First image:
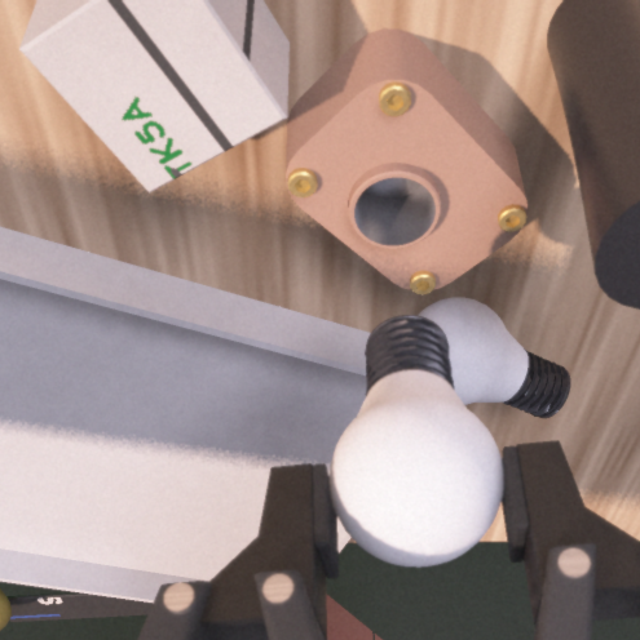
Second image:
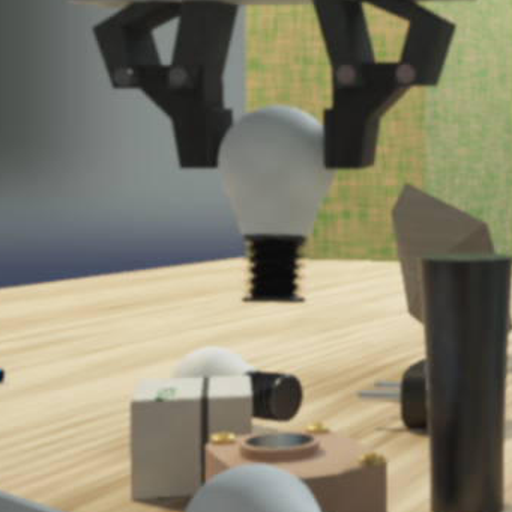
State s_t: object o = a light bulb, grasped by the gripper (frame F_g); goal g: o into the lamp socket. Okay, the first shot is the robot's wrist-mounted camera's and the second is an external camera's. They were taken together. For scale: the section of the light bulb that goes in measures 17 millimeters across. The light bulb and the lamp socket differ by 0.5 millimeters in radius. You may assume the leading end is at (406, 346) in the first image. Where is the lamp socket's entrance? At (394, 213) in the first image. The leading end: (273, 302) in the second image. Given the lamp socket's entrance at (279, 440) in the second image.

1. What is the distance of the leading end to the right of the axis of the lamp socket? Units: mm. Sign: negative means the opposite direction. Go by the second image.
-1.4
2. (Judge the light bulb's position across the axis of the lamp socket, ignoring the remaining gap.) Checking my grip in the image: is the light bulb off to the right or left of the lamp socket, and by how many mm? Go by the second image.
Left, 1.4 mm
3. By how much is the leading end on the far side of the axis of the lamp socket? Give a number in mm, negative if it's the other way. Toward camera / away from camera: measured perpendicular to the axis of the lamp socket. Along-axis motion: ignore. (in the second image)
-4.0
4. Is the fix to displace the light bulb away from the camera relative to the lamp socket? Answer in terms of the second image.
Yes
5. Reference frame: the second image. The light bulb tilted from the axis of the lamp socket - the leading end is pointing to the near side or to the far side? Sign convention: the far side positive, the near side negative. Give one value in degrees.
-6.7
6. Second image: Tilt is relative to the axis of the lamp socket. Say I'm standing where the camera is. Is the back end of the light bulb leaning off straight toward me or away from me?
Away
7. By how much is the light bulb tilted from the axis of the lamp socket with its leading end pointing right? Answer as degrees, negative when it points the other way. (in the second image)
-1.9
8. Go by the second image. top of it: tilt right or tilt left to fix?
left
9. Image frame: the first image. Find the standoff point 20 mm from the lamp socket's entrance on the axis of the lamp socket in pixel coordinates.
(400, 275)
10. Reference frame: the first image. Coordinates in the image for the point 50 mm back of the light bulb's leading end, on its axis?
(421, 546)
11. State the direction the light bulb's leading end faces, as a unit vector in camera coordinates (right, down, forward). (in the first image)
[-0.02, -0.76, 0.65]
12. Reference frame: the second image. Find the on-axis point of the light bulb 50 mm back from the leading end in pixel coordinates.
(279, 108)
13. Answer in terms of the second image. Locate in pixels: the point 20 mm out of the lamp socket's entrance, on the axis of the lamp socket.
(279, 363)
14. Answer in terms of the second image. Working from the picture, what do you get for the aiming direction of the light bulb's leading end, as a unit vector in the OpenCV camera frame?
[-0.01, 0.99, -0.10]
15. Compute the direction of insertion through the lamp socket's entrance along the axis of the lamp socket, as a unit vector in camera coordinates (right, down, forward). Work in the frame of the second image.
[0.00, 1.00, 0.02]
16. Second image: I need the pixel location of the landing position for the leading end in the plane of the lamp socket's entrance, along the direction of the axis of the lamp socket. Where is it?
(274, 443)
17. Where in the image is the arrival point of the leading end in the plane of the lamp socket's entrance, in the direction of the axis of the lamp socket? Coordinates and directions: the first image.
(396, 228)
